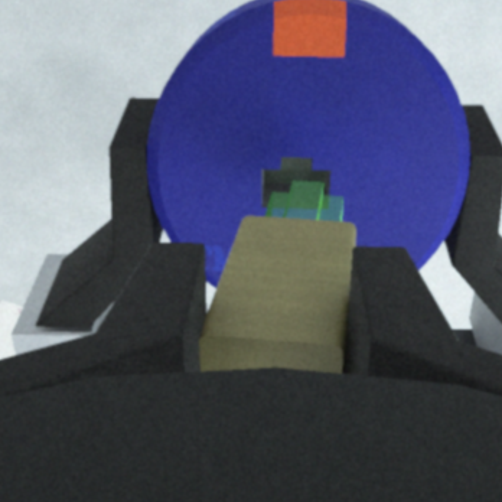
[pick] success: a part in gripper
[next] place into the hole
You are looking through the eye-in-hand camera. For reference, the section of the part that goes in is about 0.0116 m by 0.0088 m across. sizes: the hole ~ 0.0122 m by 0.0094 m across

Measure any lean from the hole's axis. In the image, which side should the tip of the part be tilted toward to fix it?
Left
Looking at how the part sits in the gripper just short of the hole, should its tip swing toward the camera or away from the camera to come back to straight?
Its tip should swing 5.0° away from the camera.
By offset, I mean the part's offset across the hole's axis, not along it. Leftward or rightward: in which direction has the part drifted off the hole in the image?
Rightward
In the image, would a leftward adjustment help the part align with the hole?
Yes
